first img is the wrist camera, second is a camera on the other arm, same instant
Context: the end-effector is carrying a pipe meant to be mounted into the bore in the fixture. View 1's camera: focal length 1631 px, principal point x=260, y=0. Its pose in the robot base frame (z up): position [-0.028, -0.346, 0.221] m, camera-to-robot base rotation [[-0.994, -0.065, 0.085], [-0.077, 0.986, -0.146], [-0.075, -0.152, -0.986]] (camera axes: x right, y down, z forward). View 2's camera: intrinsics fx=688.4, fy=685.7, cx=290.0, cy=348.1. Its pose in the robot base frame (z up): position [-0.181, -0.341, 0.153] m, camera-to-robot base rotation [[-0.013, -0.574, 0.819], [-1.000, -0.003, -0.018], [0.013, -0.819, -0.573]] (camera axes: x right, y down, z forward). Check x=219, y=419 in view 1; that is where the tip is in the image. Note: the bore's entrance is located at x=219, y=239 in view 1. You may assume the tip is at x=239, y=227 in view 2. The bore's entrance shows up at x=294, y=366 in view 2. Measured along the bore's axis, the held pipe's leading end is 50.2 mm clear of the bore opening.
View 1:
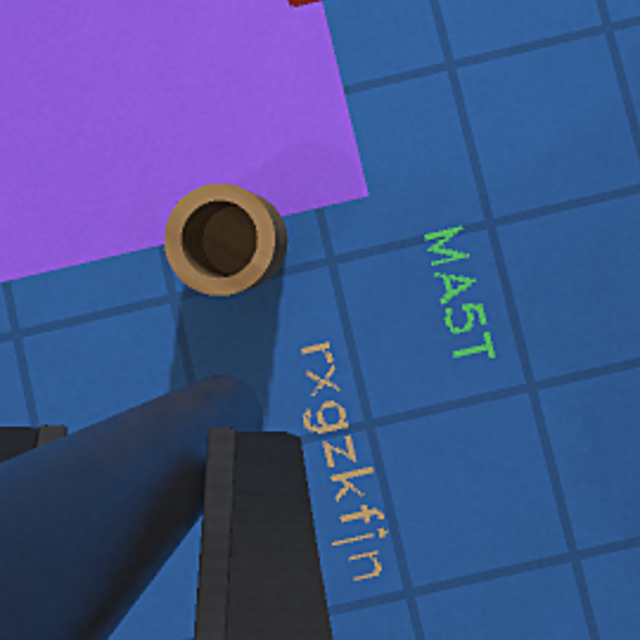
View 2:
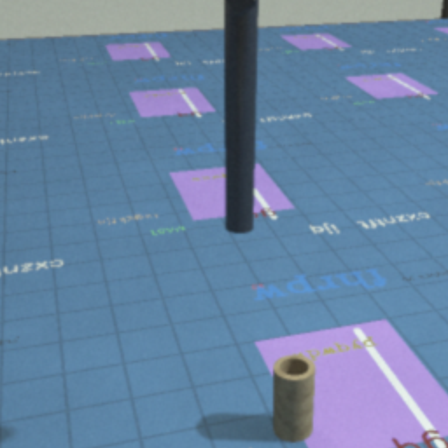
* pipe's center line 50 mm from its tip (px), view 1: x=148, y=474
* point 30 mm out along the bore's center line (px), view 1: x=189, y=236
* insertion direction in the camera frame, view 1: [0.07, 0.15, 0.99]
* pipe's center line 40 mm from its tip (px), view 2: x=240, y=67
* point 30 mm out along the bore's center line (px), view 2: x=296, y=282
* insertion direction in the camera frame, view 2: [-0.01, 0.82, 0.57]
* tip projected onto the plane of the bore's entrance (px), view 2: x=244, y=378
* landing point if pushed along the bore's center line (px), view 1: x=262, y=375

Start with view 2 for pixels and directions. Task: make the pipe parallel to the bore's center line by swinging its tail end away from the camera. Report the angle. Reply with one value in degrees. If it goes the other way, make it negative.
1

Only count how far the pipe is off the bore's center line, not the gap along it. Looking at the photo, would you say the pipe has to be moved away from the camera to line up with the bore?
Yes

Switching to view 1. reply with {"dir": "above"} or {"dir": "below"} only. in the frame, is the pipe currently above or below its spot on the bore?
{"dir": "below"}

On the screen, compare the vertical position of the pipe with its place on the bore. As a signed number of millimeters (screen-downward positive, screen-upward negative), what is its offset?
+16 mm
